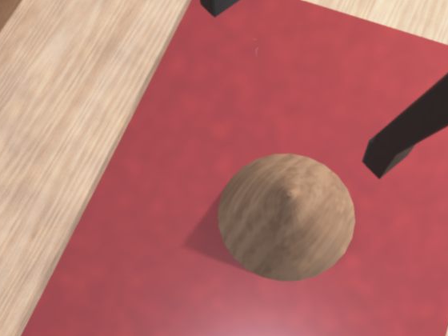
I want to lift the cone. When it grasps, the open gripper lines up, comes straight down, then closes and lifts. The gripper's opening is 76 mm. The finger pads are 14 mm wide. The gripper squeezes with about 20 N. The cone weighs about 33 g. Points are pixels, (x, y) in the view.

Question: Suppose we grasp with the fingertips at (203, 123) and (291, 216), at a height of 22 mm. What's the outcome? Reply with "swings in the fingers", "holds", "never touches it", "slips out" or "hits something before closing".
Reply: hits something before closing
